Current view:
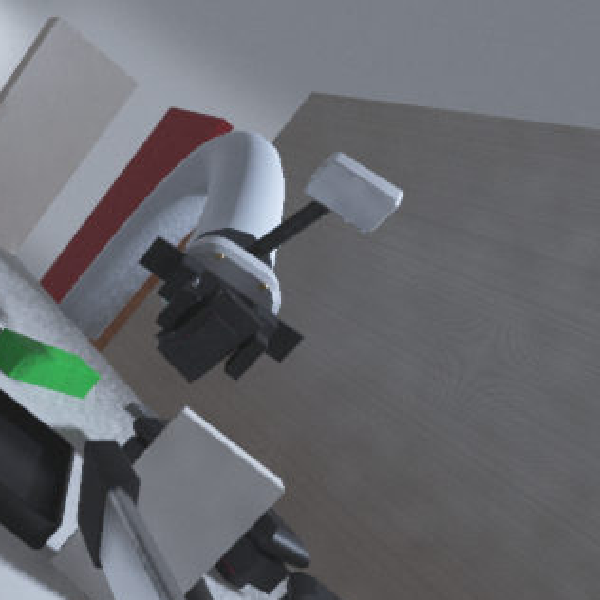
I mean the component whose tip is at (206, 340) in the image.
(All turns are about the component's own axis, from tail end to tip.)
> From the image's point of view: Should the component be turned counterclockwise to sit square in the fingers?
yes
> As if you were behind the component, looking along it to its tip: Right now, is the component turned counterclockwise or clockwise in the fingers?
counterclockwise
